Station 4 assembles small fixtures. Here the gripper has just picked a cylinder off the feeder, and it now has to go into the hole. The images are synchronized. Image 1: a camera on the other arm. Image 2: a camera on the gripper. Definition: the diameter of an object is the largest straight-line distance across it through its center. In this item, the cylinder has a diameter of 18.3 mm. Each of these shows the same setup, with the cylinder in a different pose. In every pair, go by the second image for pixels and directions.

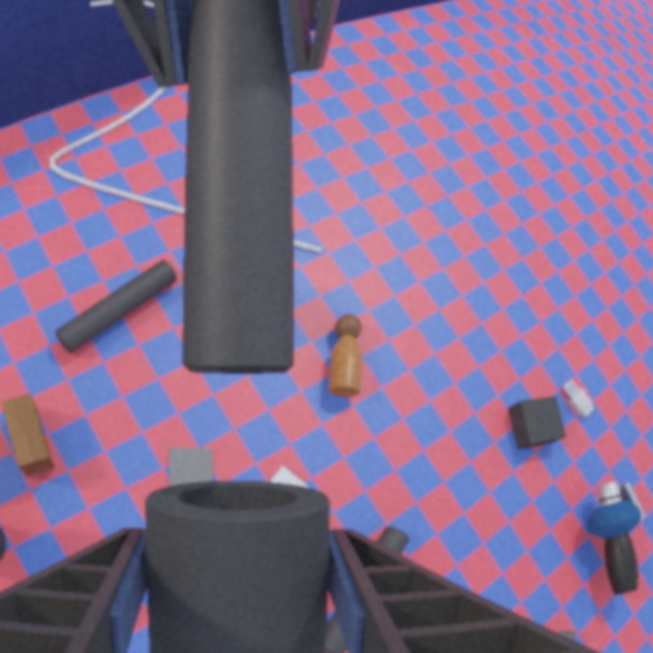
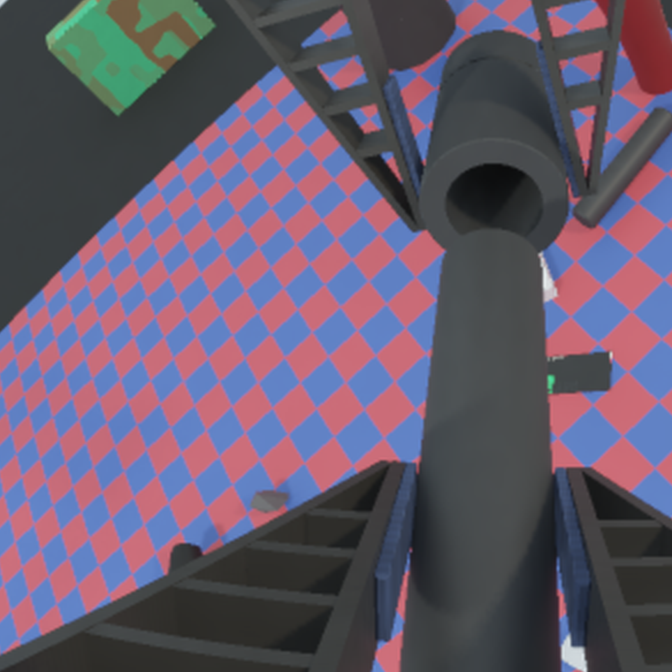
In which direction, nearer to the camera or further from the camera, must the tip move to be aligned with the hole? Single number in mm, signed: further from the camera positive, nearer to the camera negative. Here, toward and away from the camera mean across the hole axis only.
-0.1

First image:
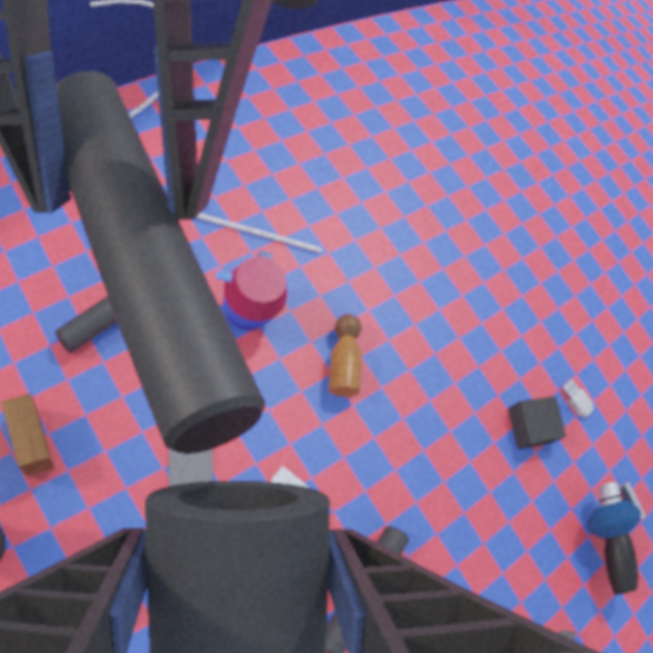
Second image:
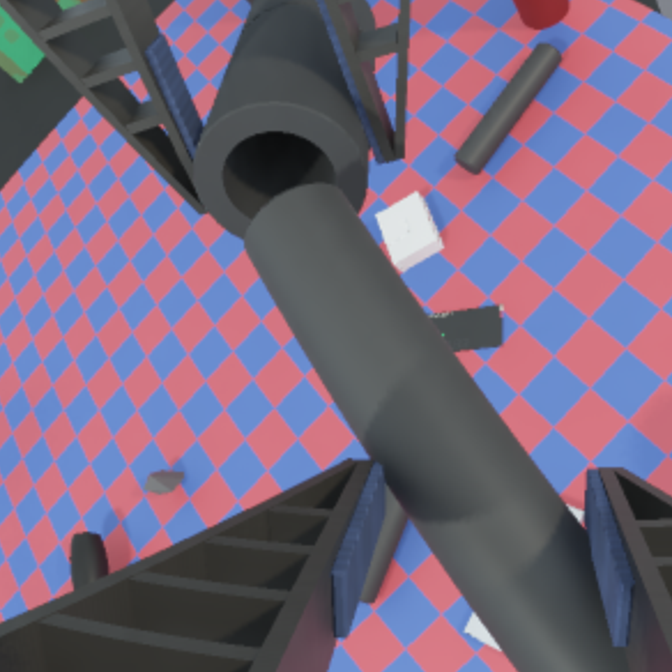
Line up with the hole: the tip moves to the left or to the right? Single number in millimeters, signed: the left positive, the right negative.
+3.2

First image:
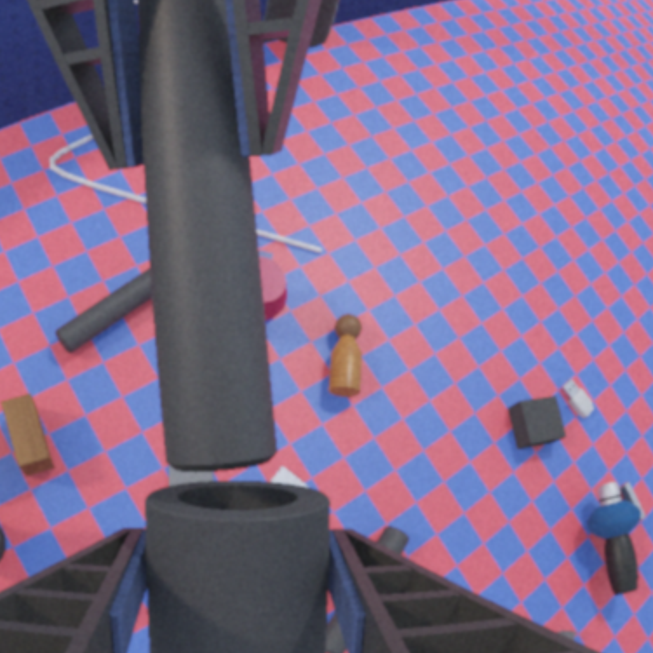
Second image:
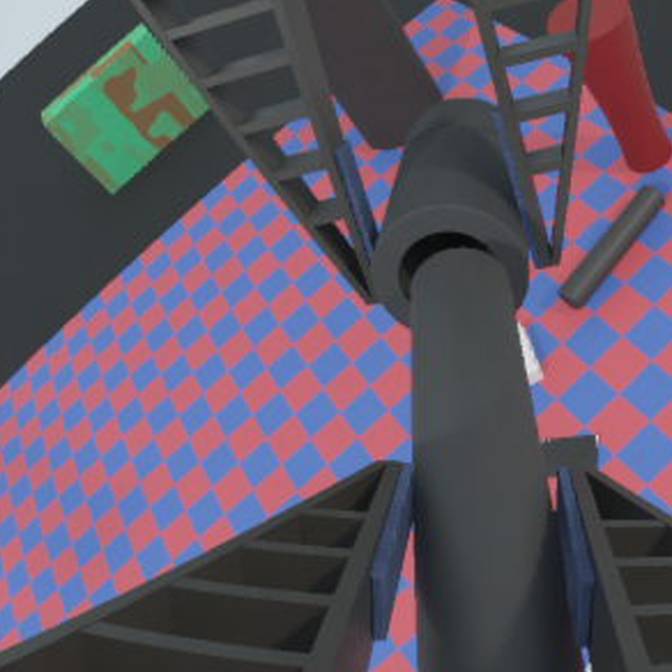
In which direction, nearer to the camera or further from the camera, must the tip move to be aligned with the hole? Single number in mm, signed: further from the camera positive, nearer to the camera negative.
+1.4
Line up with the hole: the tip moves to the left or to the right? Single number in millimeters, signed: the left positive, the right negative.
+2.1
